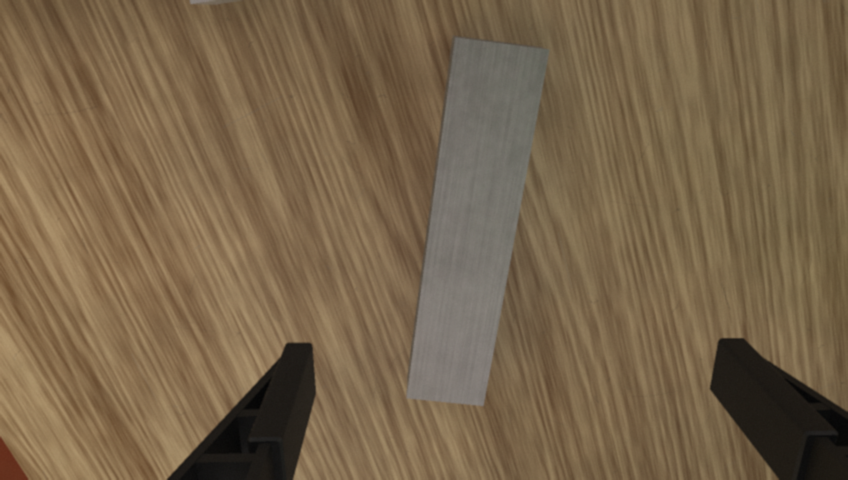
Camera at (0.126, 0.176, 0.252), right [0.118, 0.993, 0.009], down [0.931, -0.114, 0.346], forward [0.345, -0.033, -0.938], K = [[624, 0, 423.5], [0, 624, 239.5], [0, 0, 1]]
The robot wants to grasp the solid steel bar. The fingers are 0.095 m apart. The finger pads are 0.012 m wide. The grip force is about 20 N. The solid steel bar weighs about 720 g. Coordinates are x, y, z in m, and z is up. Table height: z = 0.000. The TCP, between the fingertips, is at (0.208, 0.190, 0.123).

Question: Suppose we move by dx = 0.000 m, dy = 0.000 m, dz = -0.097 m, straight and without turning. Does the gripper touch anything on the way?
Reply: No.
